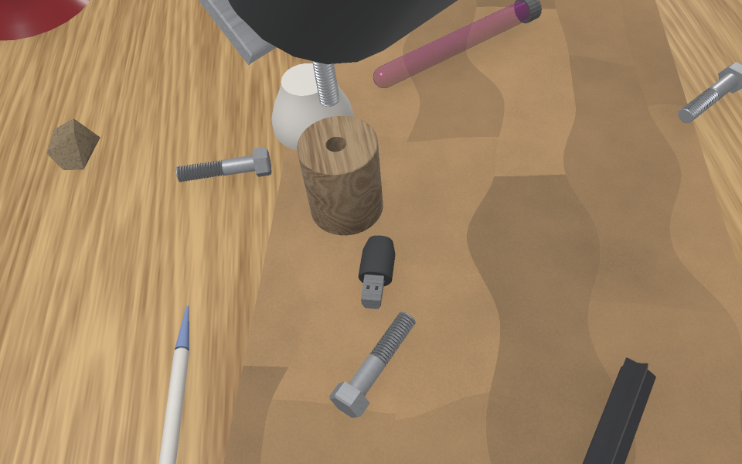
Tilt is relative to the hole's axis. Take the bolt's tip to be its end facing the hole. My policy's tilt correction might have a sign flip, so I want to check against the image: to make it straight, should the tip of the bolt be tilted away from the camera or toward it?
The tip should be tilted away from the camera.

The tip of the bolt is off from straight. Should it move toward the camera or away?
away
